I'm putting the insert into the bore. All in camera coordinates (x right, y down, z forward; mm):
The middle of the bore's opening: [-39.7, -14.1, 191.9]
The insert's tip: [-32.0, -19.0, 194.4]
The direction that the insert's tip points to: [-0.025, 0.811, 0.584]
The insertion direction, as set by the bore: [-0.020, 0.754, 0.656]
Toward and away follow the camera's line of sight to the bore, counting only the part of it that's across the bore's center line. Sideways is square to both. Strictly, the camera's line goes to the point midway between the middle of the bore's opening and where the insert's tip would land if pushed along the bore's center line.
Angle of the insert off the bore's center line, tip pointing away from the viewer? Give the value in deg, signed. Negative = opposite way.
-5
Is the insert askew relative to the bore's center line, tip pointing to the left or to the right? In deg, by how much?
1° left
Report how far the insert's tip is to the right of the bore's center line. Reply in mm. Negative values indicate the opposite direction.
8.5
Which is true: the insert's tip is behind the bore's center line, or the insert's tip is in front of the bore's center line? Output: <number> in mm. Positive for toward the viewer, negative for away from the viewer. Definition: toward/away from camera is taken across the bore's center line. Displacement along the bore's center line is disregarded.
-3.4
